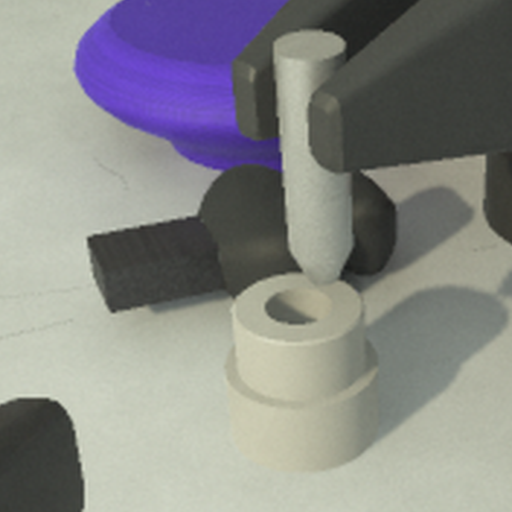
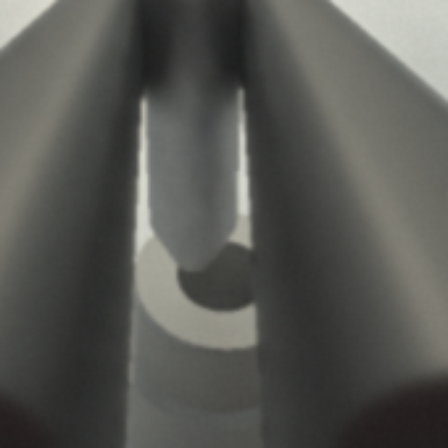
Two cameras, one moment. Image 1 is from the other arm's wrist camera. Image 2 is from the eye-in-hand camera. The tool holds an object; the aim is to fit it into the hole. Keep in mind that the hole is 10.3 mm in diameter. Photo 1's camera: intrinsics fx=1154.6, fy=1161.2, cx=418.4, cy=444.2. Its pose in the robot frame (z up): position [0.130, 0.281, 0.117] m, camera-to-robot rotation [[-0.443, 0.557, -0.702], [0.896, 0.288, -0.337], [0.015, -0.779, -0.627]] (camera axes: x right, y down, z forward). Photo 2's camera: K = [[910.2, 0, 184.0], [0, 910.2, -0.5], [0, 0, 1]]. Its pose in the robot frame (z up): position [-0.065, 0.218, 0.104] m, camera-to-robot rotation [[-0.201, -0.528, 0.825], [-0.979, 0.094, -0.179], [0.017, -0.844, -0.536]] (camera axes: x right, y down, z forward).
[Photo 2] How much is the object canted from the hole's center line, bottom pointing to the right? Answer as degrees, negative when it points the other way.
2
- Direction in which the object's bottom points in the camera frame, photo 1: [0.00, 0.74, 0.67]
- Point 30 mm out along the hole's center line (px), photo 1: (287, 117)
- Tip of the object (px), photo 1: (323, 277)
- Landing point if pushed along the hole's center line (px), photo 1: (324, 307)
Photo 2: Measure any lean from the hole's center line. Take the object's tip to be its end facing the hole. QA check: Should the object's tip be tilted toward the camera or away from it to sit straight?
The tip should be tilted 3° away from the camera.
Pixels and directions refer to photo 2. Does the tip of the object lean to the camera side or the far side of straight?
It leans to the camera side, by 3°.
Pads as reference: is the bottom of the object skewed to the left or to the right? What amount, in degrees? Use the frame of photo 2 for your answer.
0 degrees
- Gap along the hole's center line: 5.2 mm
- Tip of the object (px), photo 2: (193, 256)
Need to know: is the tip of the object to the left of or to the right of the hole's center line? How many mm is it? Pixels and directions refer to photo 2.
3.2 mm left
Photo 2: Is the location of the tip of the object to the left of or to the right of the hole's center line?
Left
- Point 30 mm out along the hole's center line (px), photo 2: (234, 59)
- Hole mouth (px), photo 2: (222, 274)
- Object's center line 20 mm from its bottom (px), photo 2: (192, 105)
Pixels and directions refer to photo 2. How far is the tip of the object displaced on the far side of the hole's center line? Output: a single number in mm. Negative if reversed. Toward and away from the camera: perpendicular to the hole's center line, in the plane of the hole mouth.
-2.3
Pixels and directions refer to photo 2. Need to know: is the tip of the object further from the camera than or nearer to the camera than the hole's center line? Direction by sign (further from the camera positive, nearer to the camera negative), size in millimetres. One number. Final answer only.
-2.3
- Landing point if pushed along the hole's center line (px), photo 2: (192, 289)
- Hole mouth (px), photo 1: (298, 306)
